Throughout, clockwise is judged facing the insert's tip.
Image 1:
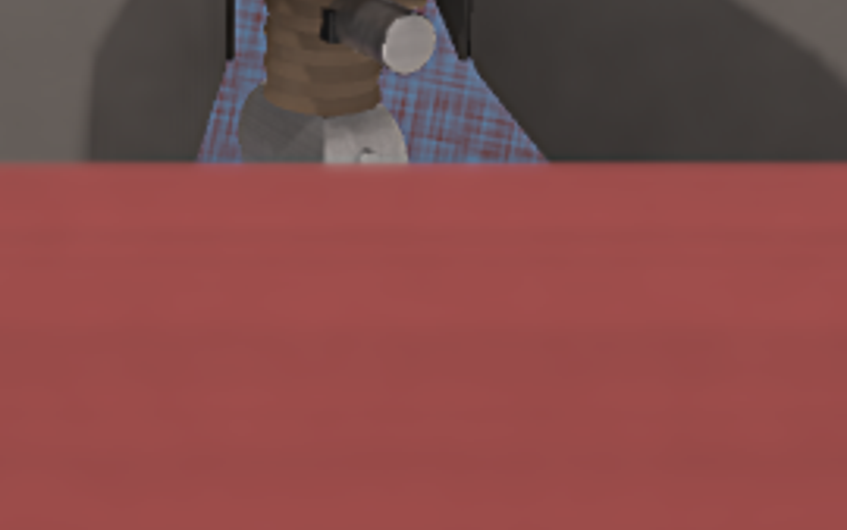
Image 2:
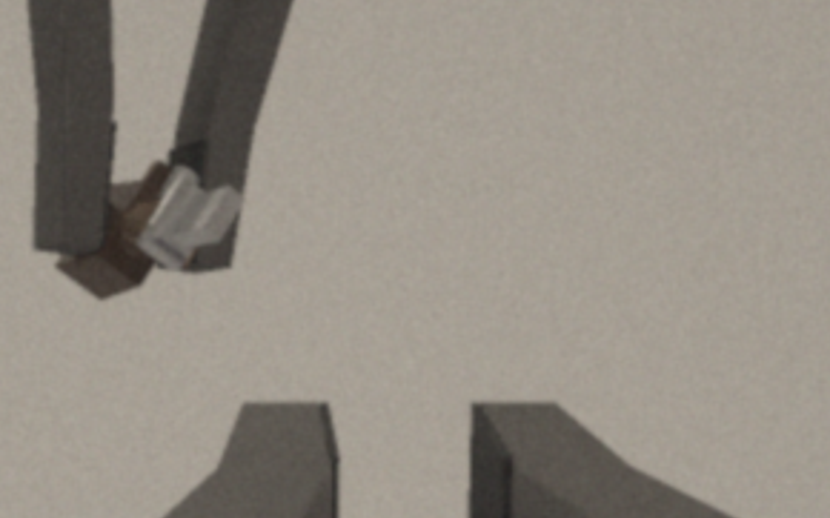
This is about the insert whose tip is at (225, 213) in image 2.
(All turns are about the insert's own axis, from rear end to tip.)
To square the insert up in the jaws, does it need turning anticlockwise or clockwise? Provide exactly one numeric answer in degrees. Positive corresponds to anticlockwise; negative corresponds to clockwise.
28
